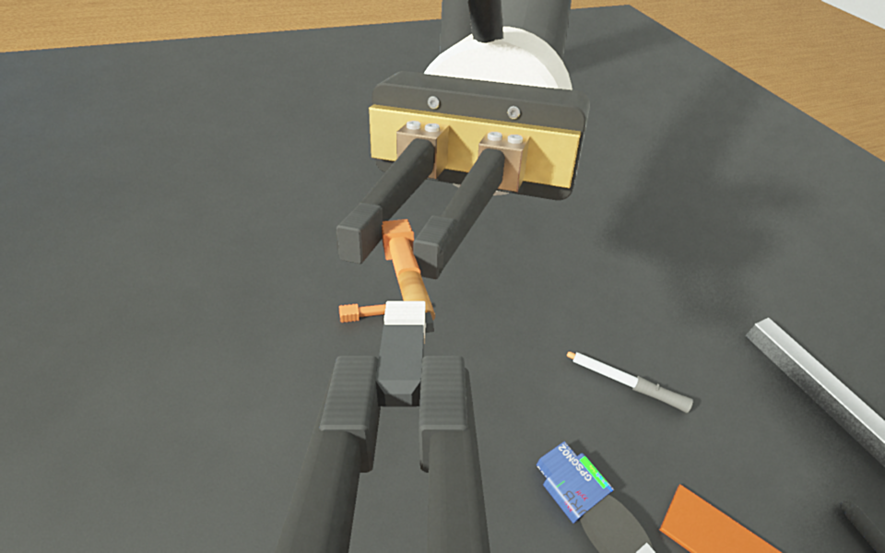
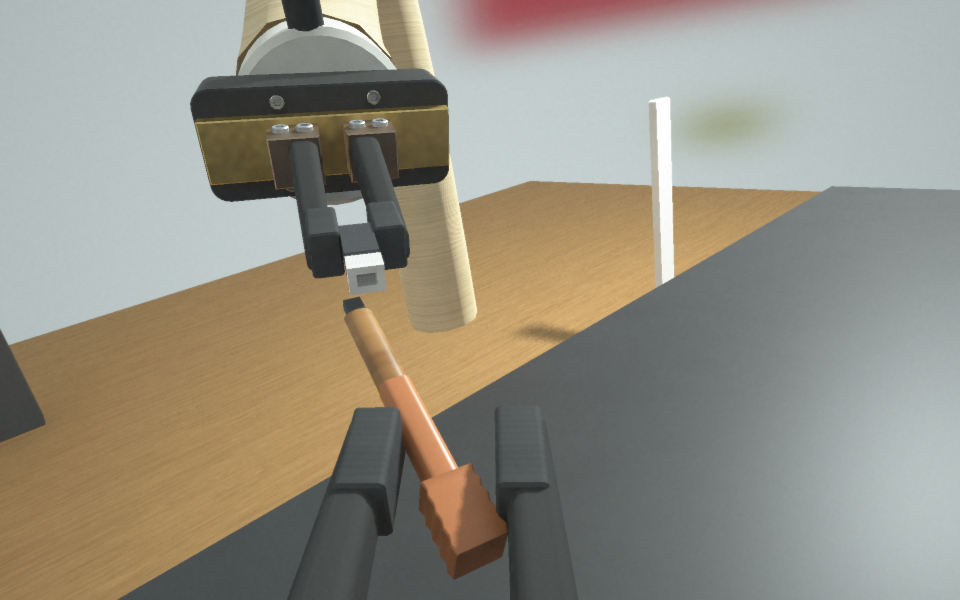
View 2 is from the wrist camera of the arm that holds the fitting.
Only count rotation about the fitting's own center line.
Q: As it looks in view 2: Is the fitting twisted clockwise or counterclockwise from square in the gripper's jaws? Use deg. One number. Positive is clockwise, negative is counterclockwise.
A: 8
